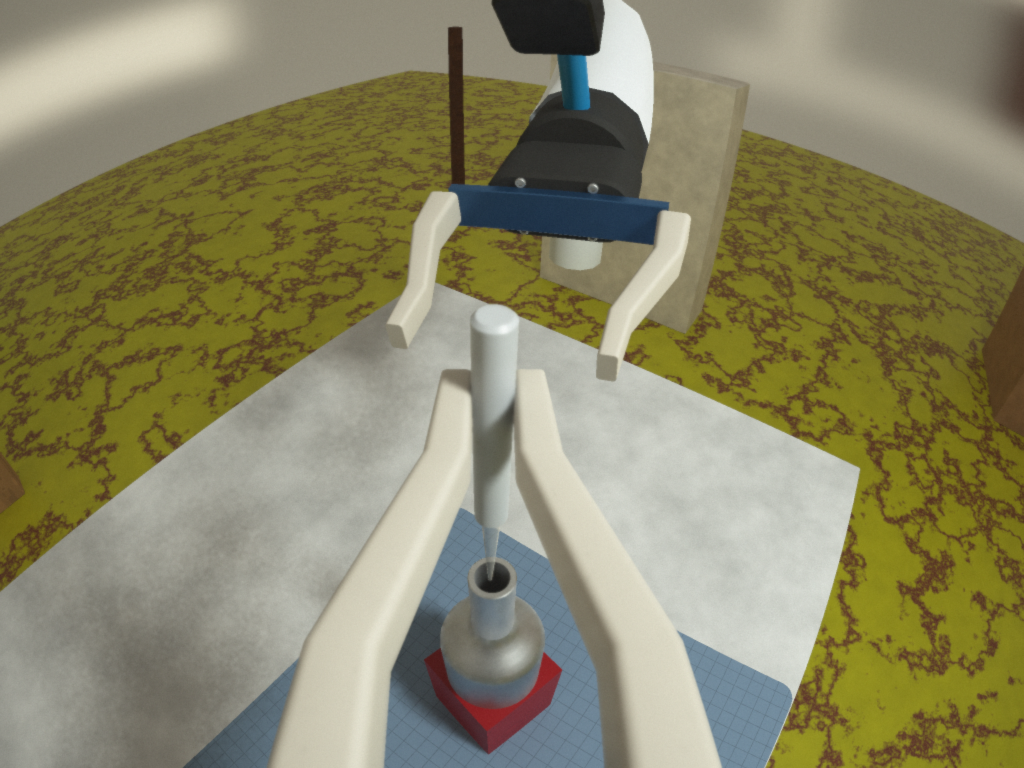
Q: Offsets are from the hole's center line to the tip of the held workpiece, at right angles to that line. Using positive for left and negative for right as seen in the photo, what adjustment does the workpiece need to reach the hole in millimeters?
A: -1 mm
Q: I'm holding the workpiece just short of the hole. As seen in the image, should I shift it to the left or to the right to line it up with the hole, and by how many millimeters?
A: To the right, 1 mm
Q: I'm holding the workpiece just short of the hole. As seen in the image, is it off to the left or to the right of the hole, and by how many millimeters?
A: To the left, 1 mm
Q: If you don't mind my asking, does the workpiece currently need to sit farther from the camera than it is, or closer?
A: farther
